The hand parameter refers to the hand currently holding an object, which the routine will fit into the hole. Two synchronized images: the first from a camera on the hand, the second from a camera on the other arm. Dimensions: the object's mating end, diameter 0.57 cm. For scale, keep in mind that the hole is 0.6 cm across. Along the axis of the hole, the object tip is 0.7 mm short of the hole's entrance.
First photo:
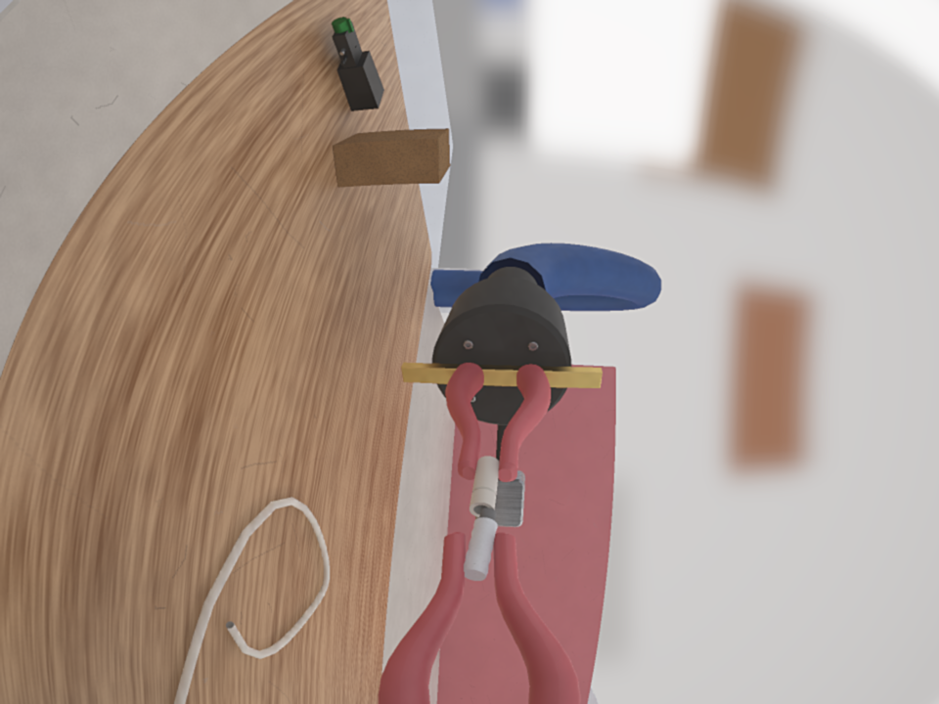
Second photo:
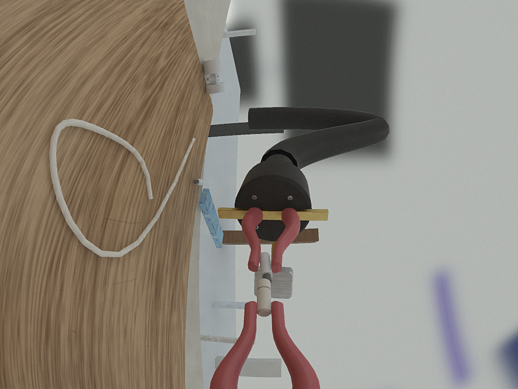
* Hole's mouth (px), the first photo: [481, 510]
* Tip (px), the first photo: [488, 512]
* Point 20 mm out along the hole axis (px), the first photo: [474, 555]
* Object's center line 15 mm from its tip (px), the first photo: [480, 546]
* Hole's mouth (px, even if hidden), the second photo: [263, 282]
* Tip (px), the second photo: [267, 281]
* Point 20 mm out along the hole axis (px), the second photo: [263, 262]
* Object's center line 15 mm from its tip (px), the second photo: [265, 266]
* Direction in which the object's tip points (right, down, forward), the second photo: [0.07, 0.47, -0.88]
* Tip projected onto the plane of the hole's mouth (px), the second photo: [267, 282]
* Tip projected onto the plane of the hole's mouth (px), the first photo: [488, 510]

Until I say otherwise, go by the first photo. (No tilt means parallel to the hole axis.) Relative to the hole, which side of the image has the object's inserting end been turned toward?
Right

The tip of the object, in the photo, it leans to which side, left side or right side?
right

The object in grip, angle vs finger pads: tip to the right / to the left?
Right

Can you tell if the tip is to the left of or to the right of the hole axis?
Right

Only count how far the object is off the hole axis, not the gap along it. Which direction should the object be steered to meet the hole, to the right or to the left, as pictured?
It should be steered to the left.
